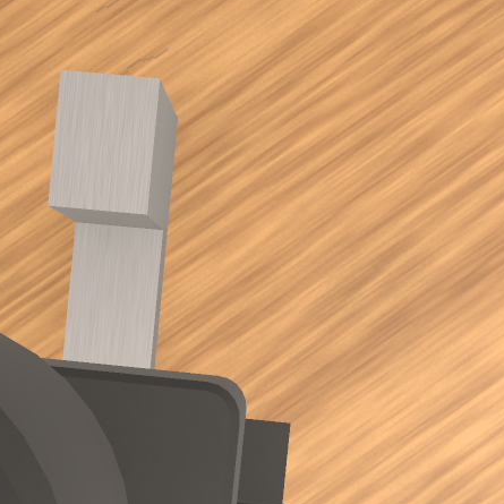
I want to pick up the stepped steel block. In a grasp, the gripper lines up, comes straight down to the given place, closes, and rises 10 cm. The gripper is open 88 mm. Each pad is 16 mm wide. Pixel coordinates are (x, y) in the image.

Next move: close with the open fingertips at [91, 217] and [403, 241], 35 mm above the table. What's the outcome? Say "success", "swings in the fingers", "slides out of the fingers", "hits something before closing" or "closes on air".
hits something before closing
